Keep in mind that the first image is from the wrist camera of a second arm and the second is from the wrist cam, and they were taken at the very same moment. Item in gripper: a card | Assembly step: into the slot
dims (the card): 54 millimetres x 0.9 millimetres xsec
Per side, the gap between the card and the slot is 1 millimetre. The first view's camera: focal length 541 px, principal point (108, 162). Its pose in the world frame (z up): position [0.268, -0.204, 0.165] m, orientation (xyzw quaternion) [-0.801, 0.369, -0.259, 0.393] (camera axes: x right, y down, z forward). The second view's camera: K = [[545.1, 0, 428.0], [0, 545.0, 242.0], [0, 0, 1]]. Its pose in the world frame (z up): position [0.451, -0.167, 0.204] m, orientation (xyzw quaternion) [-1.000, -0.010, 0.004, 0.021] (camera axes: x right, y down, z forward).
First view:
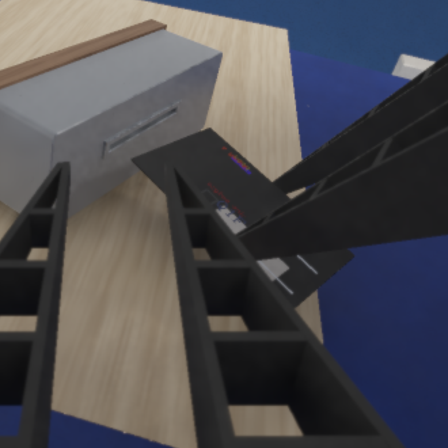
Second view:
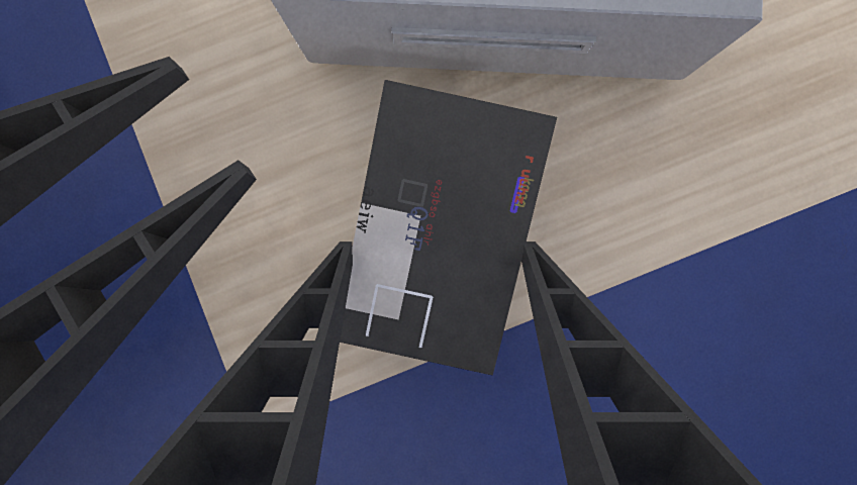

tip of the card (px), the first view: (172, 142)
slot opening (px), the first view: (145, 127)
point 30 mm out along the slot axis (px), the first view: (199, 154)
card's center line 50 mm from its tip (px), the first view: (254, 218)
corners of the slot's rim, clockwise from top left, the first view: (110, 145), (177, 107), (176, 112), (109, 151)
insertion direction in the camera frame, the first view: [-0.78, -0.43, 0.46]
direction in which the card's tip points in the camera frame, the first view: [-0.62, -0.65, 0.44]
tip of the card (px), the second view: (471, 98)
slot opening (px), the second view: (491, 43)
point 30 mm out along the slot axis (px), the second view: (487, 138)
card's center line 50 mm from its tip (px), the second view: (436, 254)
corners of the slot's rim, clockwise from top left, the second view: (402, 37), (582, 46), (580, 49), (402, 41)
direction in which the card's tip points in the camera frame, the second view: [0.21, -0.96, -0.17]
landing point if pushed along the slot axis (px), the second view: (473, 38)
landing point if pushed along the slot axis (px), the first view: (139, 125)
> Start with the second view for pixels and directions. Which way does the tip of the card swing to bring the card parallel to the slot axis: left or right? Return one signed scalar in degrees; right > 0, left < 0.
-10
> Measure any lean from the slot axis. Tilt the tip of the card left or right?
Left
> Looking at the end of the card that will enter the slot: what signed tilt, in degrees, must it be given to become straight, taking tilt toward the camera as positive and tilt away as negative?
-12°
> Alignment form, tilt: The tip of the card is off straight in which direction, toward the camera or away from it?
The tip is off straight by 12° toward the camera.
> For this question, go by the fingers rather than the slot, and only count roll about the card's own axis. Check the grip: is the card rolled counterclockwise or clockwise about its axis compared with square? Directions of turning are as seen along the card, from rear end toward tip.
counterclockwise
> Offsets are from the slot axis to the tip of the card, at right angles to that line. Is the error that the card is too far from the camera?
No
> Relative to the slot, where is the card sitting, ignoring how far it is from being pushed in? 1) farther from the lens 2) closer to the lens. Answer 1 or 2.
2
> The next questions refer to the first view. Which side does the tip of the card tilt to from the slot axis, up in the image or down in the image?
up
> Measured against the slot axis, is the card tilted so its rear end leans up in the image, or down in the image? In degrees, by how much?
down, 15°
